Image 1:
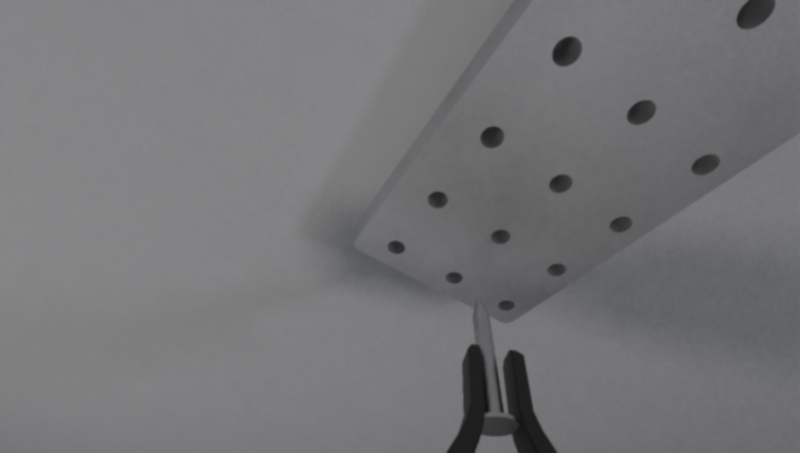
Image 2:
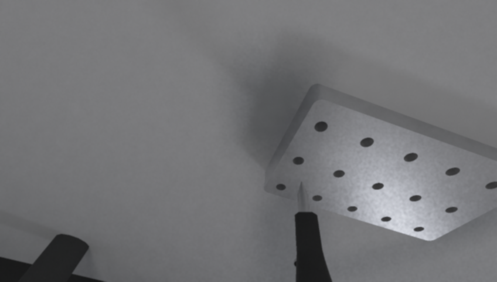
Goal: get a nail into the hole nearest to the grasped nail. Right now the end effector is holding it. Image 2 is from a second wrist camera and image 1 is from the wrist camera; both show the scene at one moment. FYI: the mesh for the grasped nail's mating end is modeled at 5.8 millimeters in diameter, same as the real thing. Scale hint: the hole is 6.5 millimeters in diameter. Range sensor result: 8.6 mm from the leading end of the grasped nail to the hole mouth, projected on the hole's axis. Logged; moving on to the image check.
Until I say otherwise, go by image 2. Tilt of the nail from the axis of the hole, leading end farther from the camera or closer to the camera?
closer
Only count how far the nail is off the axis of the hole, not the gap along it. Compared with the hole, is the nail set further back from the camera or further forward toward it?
Further back
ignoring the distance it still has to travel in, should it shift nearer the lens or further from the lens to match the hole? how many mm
nearer the lens, 9 mm
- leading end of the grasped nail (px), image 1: [478, 296]
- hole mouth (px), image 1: [454, 277]
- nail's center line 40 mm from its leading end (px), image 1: [493, 412]
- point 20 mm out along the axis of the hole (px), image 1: [454, 322]
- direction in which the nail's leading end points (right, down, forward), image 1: [0.07, -0.63, 0.77]
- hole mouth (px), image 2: [298, 160]
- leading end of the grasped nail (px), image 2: [301, 182]
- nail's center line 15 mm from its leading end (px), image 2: [303, 205]
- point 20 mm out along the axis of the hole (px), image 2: [300, 188]
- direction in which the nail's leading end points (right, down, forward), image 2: [0.11, -0.66, 0.75]
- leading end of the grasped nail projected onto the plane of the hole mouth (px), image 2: [300, 171]
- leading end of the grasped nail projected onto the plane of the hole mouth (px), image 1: [477, 279]
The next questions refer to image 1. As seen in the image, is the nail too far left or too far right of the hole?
Too far right
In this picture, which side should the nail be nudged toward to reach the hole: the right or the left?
It should be nudged toward the left.
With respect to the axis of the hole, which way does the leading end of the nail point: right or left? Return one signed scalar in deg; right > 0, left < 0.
-2
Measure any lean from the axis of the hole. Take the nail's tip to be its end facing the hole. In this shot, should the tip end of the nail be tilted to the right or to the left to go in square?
It should be tilted to the right.
